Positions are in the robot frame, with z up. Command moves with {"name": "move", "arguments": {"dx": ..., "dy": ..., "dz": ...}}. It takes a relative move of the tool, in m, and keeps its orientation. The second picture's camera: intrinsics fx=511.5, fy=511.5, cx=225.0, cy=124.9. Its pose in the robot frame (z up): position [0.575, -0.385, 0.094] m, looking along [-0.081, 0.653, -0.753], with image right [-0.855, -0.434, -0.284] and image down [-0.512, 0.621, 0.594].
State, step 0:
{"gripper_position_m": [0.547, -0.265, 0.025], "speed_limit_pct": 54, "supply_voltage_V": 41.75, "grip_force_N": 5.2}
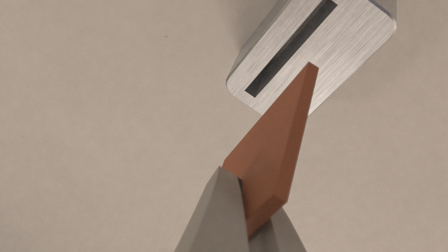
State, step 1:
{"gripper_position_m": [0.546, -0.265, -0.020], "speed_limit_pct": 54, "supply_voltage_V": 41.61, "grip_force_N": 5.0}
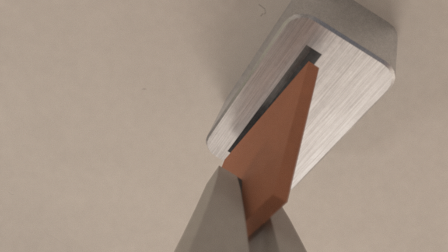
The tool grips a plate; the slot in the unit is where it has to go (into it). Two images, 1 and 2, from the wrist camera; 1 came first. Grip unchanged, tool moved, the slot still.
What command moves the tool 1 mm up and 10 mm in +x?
{"name": "move", "arguments": {"dx": 0.010, "dy": 0.000, "dz": 0.001}}

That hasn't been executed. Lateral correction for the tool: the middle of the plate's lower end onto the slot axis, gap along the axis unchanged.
{"name": "move", "arguments": {"dx": 0.000, "dy": 0.002, "dz": 0.000}}

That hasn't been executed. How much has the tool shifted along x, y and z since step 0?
[-0.001, 0.000, -0.045]
